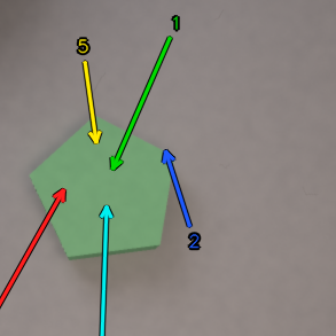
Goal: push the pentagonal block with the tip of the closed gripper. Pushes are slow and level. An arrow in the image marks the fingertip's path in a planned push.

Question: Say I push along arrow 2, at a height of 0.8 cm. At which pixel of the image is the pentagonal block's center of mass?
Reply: [104, 192]

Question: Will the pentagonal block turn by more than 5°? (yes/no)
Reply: yes
